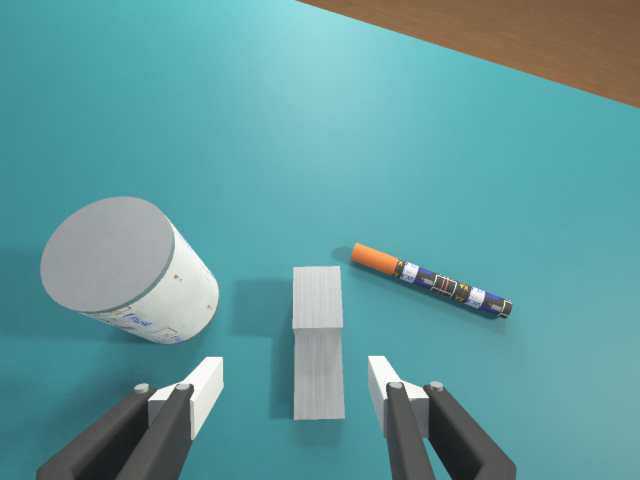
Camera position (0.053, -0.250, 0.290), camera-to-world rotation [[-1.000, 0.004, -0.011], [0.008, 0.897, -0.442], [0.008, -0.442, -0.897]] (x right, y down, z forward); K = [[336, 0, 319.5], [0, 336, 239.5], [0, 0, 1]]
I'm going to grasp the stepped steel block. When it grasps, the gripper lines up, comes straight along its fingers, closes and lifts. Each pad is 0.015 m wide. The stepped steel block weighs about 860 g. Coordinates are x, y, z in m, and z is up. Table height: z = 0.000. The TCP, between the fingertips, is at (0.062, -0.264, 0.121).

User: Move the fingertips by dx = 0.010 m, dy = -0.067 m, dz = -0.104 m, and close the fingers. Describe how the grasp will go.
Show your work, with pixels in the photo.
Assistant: Open fingertips: (252, 297) and (333, 297)
Their height above the table: 0.017 m
Way in: a finger hits the stepped steel block at (342, 317).
Answer: A finger hits the stepped steel block on the way in.
